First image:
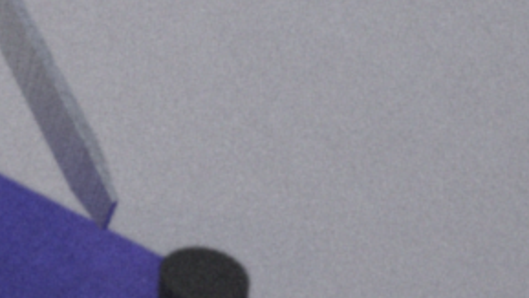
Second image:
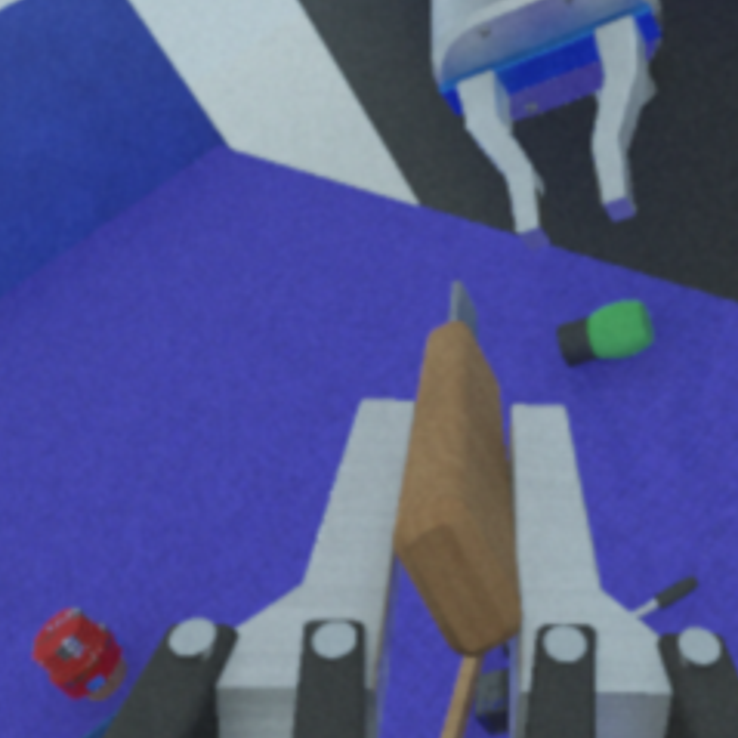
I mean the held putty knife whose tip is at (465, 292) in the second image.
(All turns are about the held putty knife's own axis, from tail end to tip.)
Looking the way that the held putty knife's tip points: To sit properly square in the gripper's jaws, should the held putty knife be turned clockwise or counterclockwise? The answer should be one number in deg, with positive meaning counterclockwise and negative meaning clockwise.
-31.2
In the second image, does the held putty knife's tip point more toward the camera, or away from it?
away
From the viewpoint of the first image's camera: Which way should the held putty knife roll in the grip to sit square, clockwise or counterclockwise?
counterclockwise
